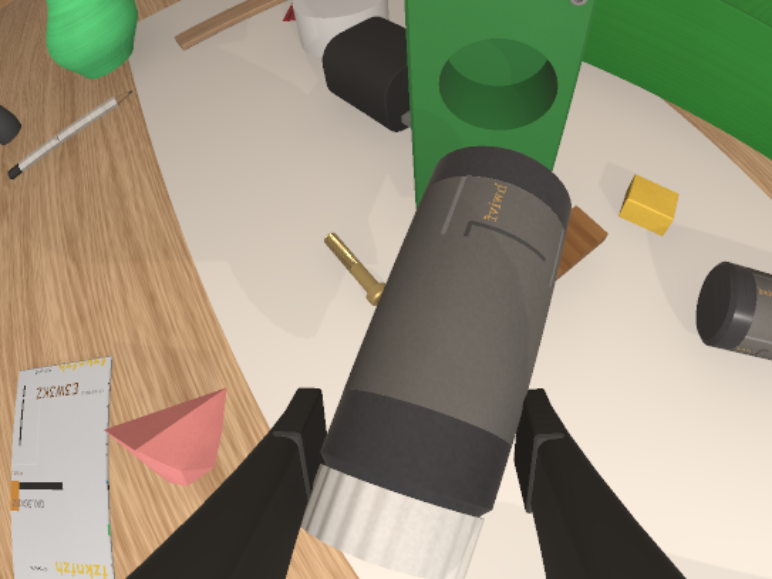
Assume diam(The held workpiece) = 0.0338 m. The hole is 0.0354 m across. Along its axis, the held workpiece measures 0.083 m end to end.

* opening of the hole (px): (498,87)
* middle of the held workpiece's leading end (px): (502,190)
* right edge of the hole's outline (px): (557,88)
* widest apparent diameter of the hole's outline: 119 px
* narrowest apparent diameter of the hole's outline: 91 px
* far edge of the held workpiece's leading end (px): (502,225)
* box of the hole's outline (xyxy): [439, 38, 557, 130]
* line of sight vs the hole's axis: 38 degrees
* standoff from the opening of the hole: 42 mm
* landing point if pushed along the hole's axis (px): (500,83)
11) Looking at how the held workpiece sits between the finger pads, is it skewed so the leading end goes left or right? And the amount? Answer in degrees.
right, 18 degrees
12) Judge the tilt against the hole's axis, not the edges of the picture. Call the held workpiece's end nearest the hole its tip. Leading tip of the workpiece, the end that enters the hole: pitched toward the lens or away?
Toward the lens
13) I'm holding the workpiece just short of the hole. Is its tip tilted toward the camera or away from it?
Toward the camera.
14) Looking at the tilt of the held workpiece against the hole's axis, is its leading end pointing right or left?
right
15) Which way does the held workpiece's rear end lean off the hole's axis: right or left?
left
